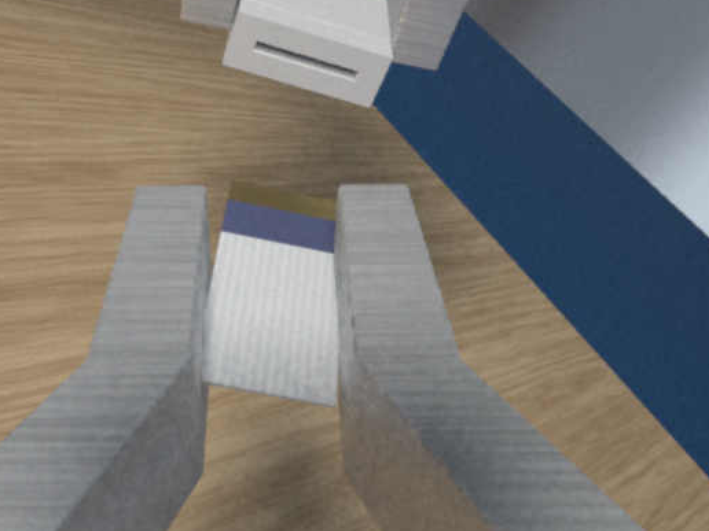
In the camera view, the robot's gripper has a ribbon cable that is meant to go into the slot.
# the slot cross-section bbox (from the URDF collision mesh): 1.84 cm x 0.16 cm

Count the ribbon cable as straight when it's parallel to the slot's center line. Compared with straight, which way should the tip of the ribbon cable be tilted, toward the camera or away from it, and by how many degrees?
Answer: Away from the camera, 6°

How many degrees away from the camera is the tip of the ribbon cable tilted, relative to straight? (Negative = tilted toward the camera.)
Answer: -6°

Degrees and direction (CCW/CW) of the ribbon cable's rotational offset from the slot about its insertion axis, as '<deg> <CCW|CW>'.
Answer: 6 CCW

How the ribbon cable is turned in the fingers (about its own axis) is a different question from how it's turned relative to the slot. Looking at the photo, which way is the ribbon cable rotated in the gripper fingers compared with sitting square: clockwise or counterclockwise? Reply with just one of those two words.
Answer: clockwise

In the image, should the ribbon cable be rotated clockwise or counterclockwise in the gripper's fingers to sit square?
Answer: counterclockwise

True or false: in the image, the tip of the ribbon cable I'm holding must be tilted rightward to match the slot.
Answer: False

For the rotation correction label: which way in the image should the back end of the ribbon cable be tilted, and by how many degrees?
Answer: Right, 2°

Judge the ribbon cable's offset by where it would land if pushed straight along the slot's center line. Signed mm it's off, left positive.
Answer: 1.3 mm

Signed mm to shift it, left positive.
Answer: -1.3 mm

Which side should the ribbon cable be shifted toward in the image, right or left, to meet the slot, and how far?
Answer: Right, 1.3 mm

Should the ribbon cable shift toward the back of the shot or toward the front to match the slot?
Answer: Toward the front

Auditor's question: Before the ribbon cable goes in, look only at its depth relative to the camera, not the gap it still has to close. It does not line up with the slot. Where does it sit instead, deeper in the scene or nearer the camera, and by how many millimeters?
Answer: Deeper in the scene, 5.5 mm
